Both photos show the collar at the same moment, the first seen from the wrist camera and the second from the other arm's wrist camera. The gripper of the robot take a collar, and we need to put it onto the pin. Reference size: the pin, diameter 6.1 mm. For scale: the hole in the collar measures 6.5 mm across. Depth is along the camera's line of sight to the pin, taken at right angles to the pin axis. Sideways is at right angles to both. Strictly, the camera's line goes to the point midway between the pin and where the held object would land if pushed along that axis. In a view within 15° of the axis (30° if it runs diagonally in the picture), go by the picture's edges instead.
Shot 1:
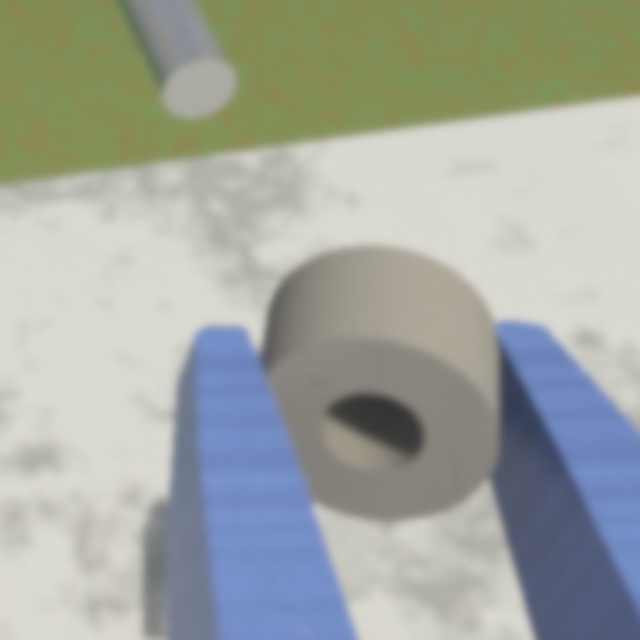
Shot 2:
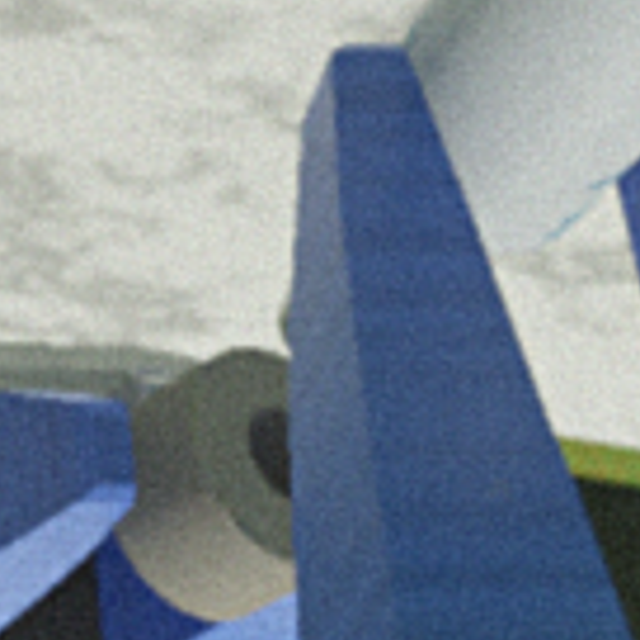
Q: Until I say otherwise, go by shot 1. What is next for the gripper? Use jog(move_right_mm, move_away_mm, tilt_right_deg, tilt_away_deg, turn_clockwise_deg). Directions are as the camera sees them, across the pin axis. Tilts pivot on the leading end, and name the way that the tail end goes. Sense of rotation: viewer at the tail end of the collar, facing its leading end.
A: jog(-3.5, -2.8, 19, 19, 0)
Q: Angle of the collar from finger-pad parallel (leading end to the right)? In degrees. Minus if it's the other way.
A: 22
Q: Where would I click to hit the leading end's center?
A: (379, 332)
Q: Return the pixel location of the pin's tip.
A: (199, 88)
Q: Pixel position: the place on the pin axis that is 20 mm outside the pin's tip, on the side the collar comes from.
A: (285, 260)
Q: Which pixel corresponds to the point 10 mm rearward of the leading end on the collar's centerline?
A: (372, 427)
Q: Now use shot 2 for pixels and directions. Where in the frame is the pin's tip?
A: (330, 328)
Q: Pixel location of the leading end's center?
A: (287, 454)
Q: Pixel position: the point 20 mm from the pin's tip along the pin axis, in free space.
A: (248, 432)
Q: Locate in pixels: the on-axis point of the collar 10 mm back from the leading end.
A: (194, 505)
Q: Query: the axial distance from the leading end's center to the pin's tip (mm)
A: 27.0
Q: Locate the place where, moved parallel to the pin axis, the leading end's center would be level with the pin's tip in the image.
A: (403, 318)
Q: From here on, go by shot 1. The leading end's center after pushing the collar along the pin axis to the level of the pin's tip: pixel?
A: (250, 91)
